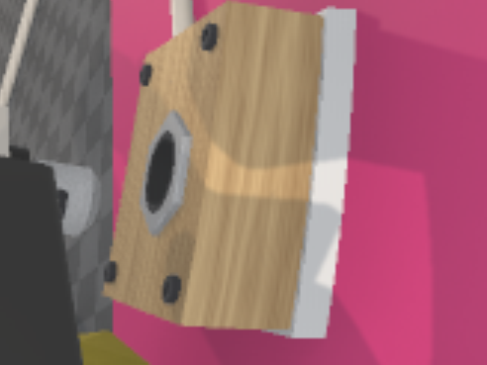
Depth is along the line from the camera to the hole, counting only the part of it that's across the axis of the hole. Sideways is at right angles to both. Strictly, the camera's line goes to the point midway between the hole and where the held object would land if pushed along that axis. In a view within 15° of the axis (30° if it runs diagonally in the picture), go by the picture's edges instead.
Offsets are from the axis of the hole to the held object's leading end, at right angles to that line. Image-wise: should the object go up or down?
Up
